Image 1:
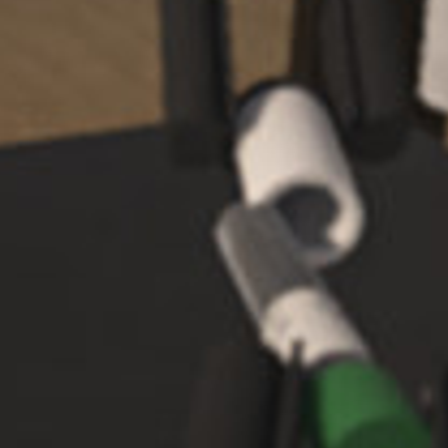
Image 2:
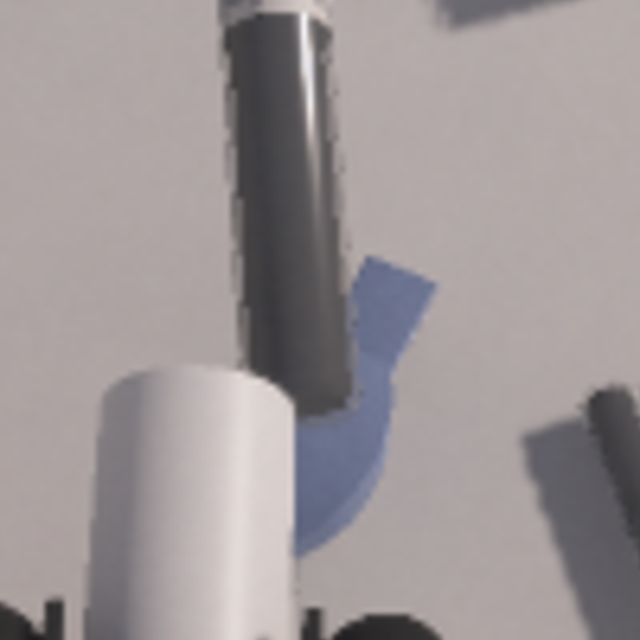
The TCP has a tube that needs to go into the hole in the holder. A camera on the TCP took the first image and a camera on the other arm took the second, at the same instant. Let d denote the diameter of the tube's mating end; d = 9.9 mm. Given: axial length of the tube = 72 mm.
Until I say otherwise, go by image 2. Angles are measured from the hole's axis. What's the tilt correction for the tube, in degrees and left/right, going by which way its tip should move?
5° left

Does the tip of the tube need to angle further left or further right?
Further left

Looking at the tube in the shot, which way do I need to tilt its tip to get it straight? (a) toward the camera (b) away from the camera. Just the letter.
a

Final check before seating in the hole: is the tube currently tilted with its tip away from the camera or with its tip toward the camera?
It is tilted with its tip 7° away from the camera.

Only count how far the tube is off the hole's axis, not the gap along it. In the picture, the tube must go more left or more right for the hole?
More left
